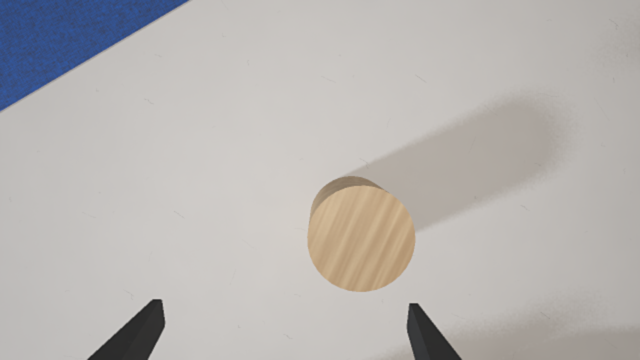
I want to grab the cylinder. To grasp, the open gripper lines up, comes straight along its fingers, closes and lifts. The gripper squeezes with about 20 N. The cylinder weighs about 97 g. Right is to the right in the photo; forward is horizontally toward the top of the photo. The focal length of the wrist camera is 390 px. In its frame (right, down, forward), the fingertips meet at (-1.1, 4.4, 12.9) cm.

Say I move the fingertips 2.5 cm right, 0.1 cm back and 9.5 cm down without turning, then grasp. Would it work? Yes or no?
Yes

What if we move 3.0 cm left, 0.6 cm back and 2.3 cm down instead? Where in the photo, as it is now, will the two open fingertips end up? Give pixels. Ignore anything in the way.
(109, 302) and (317, 305)
